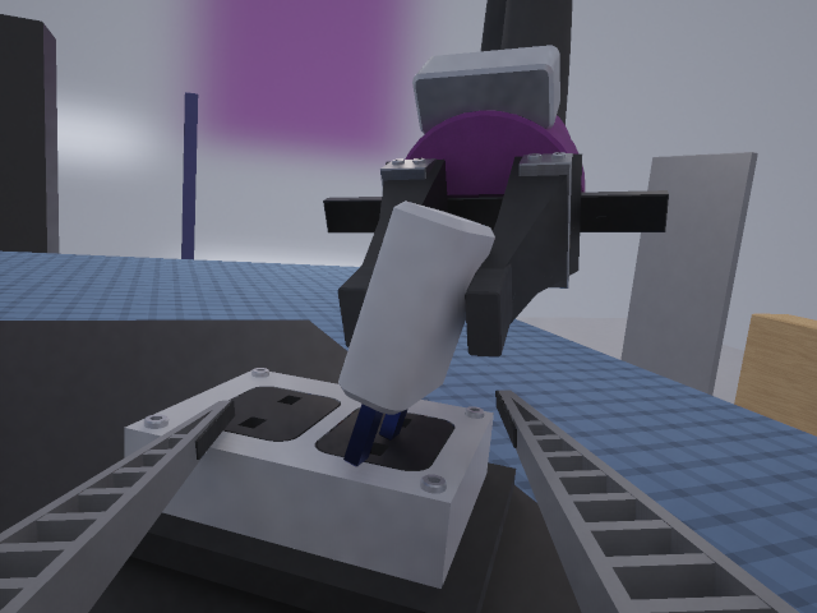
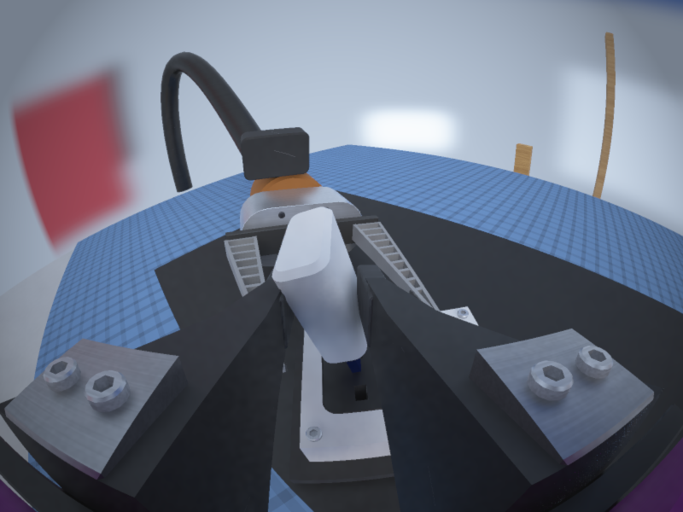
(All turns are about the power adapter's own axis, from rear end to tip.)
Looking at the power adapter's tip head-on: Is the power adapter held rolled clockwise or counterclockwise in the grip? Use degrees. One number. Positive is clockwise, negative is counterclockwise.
-3
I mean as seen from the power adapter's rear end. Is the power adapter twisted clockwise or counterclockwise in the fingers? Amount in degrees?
clockwise, 3 degrees
